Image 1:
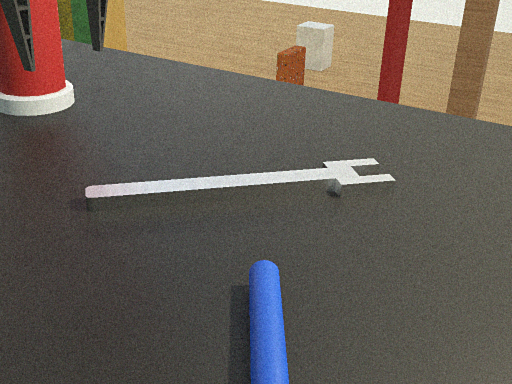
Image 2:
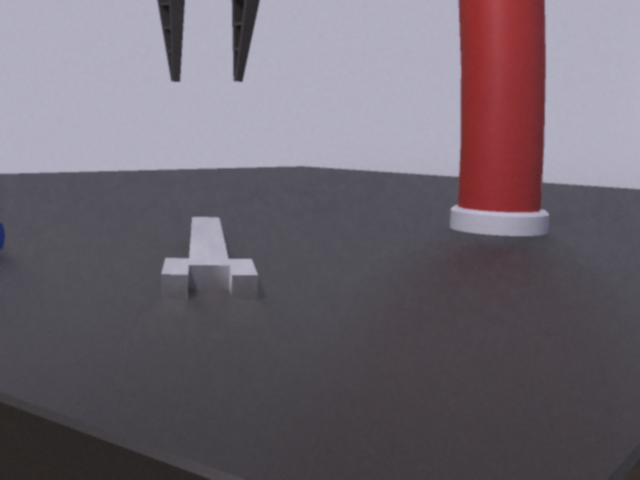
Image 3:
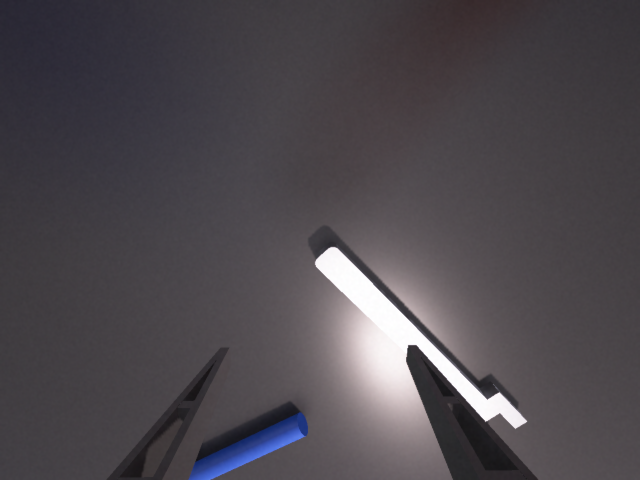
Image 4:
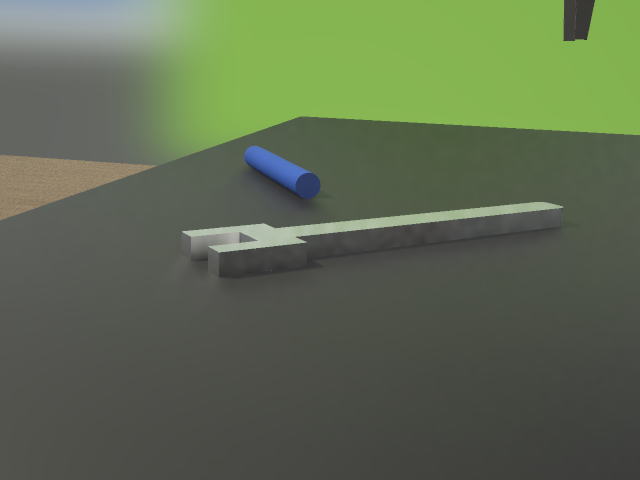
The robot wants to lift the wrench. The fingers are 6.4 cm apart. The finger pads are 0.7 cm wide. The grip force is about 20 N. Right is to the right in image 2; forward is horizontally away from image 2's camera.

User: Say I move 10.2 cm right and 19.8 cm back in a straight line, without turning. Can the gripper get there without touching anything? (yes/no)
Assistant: yes
